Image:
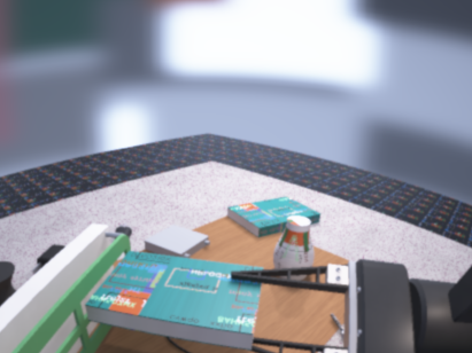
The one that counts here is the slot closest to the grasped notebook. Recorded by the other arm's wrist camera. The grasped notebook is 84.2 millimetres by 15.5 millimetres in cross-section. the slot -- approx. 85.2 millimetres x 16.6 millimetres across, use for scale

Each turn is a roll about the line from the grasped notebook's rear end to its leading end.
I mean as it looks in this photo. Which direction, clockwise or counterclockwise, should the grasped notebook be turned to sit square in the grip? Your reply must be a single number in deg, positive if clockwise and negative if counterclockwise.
-26

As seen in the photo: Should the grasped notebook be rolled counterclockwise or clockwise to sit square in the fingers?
counterclockwise

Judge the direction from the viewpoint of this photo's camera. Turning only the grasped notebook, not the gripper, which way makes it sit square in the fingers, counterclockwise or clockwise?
counterclockwise
